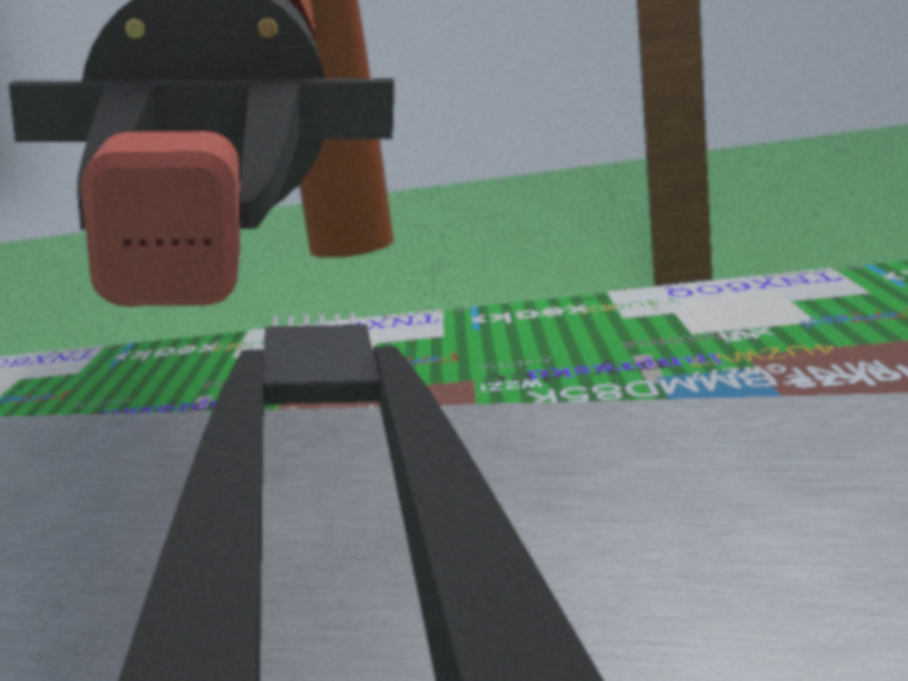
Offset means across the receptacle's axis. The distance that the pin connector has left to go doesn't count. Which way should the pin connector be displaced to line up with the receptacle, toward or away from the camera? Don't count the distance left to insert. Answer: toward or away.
toward

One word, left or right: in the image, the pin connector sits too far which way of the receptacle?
right
